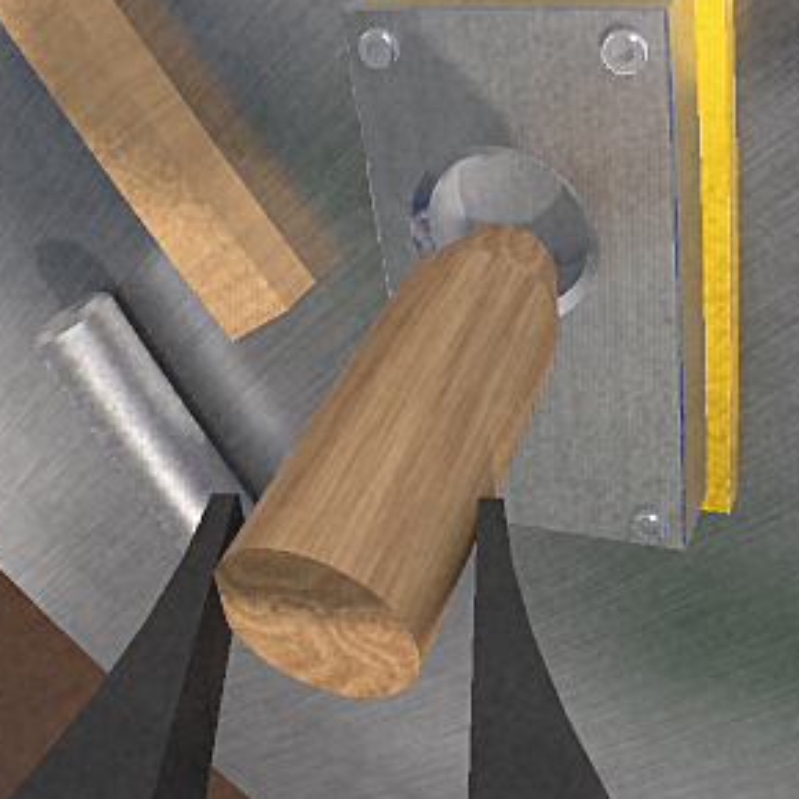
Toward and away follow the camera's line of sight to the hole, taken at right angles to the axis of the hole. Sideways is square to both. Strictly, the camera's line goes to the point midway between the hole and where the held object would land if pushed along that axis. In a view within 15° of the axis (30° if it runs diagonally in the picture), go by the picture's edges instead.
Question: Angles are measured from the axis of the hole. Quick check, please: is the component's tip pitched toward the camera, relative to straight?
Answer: Yes

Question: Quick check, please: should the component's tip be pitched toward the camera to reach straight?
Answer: No

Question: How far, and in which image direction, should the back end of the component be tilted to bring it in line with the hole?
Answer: 5° to the left

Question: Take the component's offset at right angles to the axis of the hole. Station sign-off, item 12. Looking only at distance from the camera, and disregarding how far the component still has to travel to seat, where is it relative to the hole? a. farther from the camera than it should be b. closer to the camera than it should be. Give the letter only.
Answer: b

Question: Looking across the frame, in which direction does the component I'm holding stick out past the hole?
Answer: To the right.
